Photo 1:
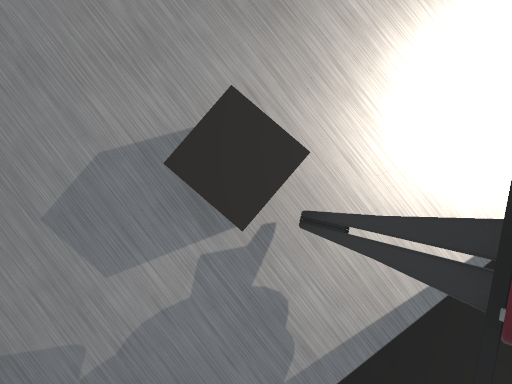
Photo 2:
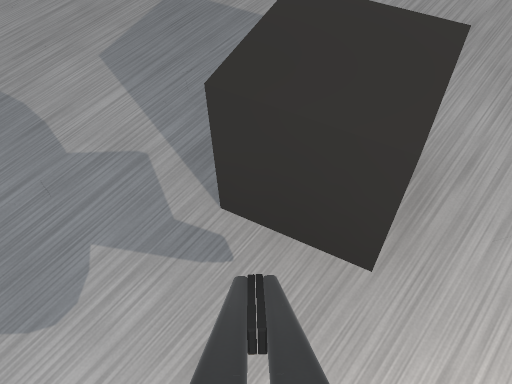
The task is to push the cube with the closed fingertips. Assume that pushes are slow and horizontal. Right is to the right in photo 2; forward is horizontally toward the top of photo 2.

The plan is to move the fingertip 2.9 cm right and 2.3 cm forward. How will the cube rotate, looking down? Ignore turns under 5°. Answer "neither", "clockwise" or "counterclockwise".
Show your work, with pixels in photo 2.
The push goes from (255, 283) to (345, 216).
In photo 2, it goes mostly right.
The center of mass is at (332, 126). Projected to the push's height, it's at (327, 153).
The push's line passes below the center of mass.
Pushing right, below the center of mass, turns it counterclockwise.
Answer: counterclockwise

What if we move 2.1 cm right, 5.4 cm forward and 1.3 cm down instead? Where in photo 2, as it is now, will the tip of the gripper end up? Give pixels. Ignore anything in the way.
(310, 170)

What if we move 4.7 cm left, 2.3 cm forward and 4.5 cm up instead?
(63, 121)

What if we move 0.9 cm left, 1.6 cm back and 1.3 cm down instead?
(224, 353)
